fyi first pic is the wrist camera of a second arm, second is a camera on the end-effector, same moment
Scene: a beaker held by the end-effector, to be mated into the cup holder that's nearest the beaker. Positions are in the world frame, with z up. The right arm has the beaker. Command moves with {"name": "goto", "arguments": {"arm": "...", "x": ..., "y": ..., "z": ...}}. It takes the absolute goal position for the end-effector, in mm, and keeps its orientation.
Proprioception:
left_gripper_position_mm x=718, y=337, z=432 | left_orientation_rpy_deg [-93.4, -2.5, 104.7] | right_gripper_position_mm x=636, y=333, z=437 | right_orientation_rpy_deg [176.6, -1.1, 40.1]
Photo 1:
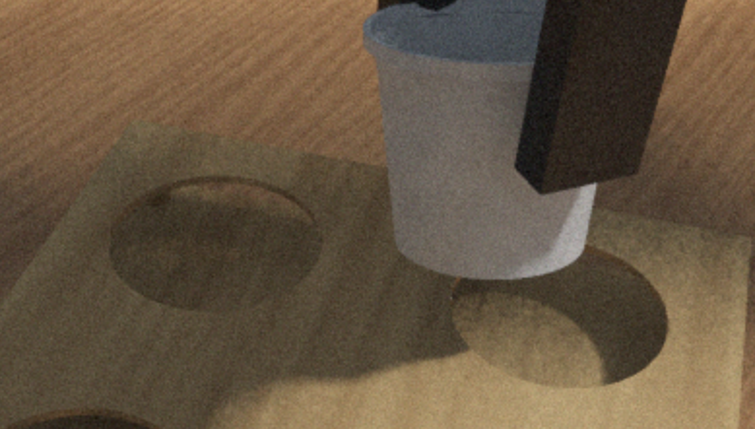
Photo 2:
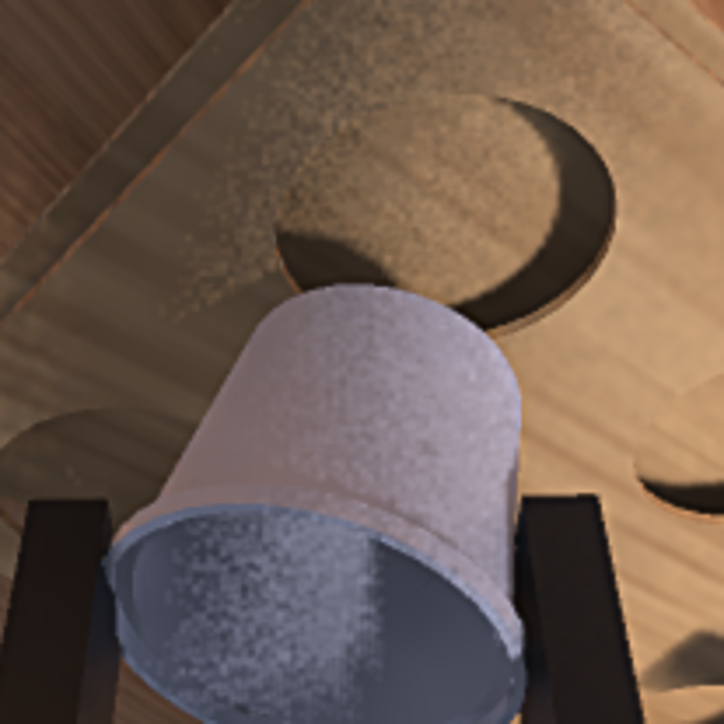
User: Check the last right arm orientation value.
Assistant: [176.6, -1.1, 40.1]
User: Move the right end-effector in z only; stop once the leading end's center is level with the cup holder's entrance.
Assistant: {"name": "goto", "arguments": {"arm": "right", "x": 636, "y": 333, "z": 425}}
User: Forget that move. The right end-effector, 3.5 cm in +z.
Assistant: {"name": "goto", "arguments": {"arm": "right", "x": 636, "y": 333, "z": 472}}
